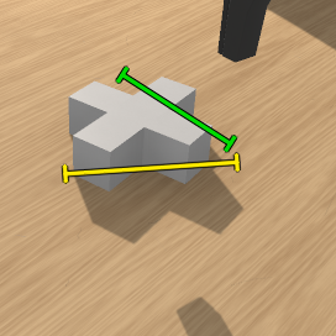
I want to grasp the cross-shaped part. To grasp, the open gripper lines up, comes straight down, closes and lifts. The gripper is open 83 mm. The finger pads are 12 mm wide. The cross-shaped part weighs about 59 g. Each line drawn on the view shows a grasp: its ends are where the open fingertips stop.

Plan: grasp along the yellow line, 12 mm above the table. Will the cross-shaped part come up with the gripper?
No.
